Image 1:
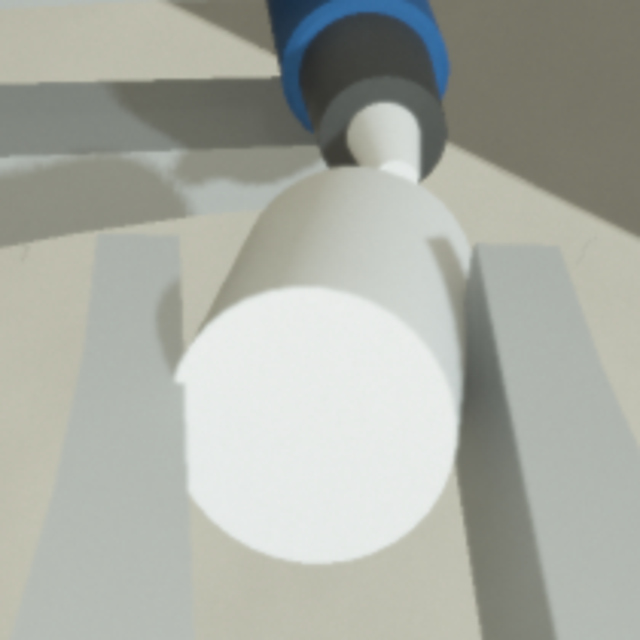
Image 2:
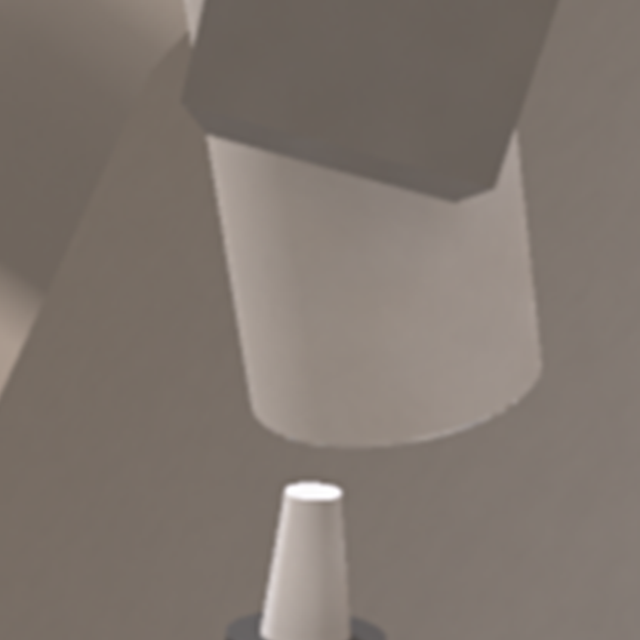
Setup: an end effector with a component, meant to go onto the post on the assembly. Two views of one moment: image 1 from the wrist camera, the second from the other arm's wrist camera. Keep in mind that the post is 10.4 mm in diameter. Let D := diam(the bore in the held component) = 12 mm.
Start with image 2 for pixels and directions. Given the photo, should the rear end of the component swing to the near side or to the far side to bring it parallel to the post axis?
far side

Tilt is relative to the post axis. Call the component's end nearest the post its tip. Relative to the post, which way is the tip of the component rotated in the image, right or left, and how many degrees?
Right, 11 degrees

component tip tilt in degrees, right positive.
11

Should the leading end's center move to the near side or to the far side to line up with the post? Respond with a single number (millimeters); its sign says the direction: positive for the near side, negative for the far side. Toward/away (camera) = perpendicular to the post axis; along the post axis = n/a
-3.2

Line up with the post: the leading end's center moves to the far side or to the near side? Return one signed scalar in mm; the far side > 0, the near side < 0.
+3.2

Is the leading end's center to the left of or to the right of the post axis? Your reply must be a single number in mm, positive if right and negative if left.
+4.3

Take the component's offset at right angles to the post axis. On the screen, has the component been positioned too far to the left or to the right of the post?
It has been positioned too far to the right.

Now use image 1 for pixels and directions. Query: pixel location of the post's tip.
(395, 181)

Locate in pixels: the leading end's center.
(357, 279)

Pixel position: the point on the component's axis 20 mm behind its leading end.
(331, 359)

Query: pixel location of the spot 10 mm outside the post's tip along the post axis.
(412, 240)

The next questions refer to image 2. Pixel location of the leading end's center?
(396, 388)

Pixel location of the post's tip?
(313, 491)

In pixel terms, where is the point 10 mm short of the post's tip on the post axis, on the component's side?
(322, 318)

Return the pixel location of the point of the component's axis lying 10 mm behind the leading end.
(372, 215)

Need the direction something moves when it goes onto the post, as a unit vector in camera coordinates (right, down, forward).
[-0.02, 0.94, 0.35]

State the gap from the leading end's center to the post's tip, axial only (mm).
6.9

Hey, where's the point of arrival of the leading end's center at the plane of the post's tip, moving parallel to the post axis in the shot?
(388, 510)

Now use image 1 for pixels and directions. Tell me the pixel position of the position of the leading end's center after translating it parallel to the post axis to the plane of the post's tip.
(347, 237)

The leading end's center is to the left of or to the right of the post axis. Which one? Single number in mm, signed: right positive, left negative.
-4.2
